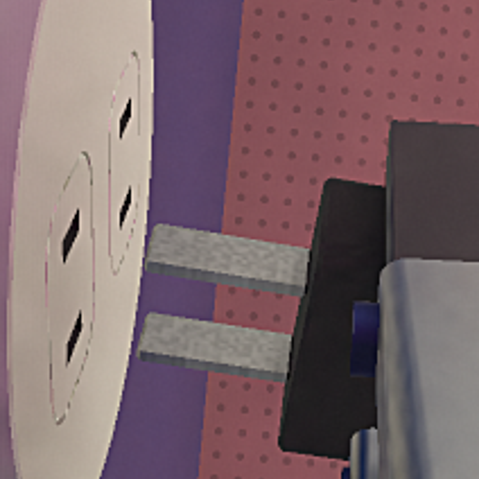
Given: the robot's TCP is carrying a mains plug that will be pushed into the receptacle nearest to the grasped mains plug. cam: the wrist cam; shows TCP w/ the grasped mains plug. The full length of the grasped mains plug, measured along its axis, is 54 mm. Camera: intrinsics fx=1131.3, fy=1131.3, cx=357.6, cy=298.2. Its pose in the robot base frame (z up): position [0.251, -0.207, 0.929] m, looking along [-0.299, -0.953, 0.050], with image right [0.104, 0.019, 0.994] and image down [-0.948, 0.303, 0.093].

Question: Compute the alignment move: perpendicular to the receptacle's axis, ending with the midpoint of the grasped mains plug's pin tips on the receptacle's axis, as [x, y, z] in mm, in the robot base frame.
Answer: [-0.1, 0.4, 0.0]
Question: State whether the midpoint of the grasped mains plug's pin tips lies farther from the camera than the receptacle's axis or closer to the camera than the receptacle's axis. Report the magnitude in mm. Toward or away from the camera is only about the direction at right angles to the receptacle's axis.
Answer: farther, 0.4 mm
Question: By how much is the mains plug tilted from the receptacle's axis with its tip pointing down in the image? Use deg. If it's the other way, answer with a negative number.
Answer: -4
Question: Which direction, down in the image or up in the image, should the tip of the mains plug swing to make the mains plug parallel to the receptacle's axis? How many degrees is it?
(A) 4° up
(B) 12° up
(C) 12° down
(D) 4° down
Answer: D
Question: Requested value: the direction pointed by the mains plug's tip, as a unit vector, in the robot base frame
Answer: [0.08, 0.02, -1.00]
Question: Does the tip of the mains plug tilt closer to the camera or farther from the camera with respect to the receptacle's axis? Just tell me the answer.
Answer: closer
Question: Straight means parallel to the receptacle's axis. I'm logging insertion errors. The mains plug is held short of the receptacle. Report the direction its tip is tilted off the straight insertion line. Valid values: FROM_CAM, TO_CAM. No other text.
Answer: TO_CAM
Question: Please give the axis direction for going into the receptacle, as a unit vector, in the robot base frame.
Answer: [0.00, 0.00, -1.00]
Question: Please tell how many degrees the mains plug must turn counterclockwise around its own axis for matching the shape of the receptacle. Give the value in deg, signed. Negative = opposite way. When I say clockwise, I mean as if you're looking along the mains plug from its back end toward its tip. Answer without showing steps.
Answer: -9
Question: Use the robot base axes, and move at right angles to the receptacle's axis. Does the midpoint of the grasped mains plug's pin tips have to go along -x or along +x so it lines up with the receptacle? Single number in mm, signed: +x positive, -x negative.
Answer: -0.1
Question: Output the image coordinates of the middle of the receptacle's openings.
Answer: [72, 288]
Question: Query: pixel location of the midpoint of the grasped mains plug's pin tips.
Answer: [144, 292]
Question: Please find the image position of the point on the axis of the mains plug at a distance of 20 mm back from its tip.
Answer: [328, 322]
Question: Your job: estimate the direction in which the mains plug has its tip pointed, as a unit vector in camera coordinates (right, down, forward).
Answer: [-0.98, -0.16, -0.10]
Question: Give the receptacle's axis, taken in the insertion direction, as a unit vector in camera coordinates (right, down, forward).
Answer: [-0.99, -0.09, -0.05]
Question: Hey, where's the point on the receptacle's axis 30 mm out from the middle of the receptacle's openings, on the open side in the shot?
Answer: [352, 314]
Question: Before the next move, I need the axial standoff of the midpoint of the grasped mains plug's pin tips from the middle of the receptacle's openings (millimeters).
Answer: 7.6 mm
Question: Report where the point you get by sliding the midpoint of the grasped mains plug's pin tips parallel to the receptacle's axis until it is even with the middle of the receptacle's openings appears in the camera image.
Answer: [73, 286]
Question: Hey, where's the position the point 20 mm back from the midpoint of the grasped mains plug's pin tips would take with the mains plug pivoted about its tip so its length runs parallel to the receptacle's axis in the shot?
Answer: [330, 309]
